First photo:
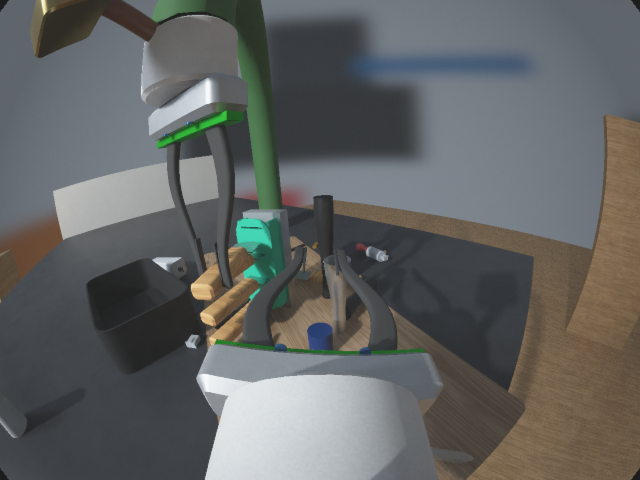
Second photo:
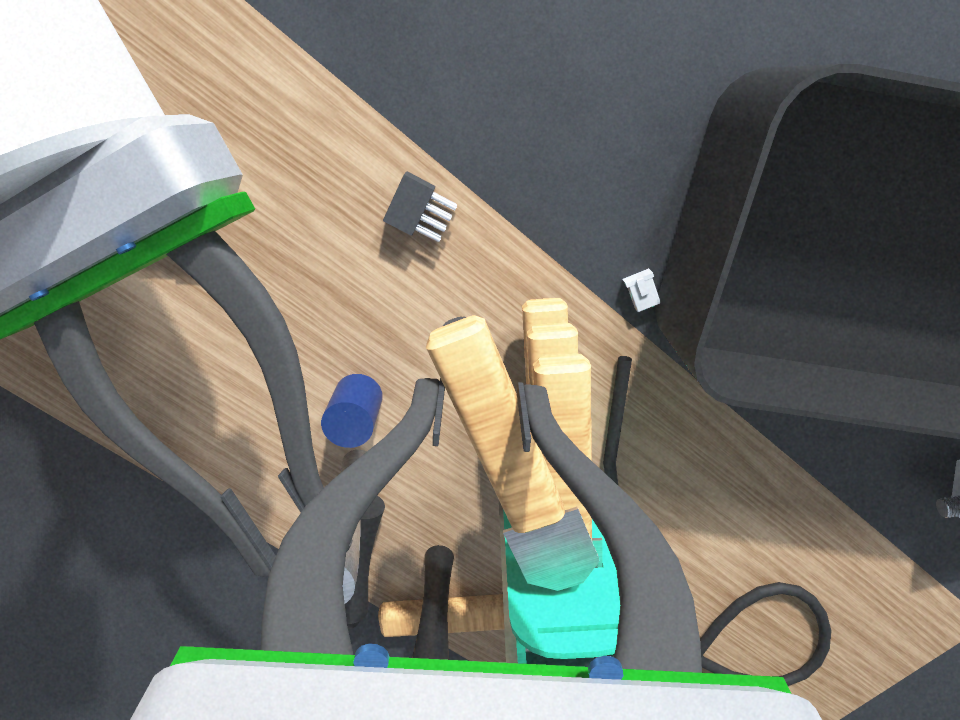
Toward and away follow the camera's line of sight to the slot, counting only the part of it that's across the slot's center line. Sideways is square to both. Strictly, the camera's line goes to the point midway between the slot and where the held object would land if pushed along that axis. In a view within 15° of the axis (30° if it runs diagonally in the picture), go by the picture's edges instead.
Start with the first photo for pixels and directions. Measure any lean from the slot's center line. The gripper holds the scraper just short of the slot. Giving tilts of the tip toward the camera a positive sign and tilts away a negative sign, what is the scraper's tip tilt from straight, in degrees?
-16°

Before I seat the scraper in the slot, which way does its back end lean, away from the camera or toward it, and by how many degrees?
Toward the camera, by 16 degrees.

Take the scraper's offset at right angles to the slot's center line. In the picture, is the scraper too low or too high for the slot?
It's too low in the picture.

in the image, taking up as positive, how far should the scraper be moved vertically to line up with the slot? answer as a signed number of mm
+12.6 mm

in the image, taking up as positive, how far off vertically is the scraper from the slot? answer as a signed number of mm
-12.6 mm

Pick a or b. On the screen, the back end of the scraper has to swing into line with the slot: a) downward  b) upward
b

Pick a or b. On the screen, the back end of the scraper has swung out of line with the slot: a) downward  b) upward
a
